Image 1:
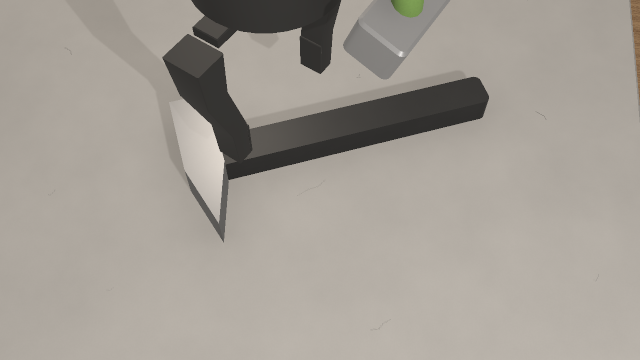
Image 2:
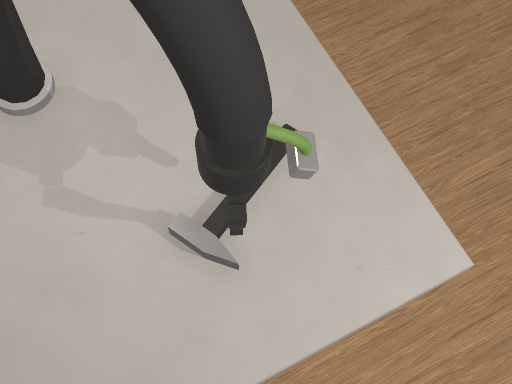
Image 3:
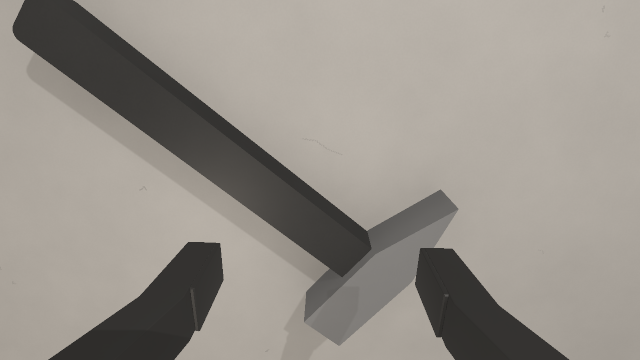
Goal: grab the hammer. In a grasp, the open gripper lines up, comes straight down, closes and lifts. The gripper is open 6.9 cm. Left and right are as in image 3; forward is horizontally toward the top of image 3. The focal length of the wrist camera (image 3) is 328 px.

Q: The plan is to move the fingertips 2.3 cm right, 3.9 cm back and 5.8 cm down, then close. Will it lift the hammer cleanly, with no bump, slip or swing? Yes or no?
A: Yes

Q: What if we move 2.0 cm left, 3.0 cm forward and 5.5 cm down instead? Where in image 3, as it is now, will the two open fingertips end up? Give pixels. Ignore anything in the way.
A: (208, 142) and (351, 145)

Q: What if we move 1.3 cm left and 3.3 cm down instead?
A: (214, 219) and (367, 222)
